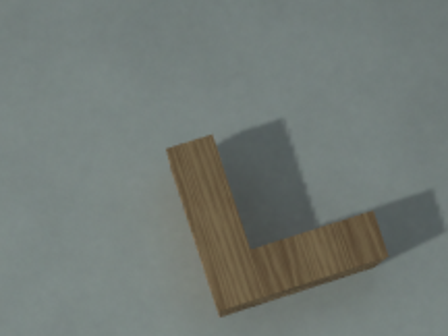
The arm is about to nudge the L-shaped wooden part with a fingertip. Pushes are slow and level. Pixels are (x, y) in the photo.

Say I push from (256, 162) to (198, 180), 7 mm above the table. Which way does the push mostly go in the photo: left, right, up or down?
left

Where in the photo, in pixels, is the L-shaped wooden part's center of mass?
(258, 242)

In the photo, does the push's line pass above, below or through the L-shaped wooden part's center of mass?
Above it

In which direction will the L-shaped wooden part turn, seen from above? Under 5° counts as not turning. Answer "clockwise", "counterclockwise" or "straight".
counterclockwise
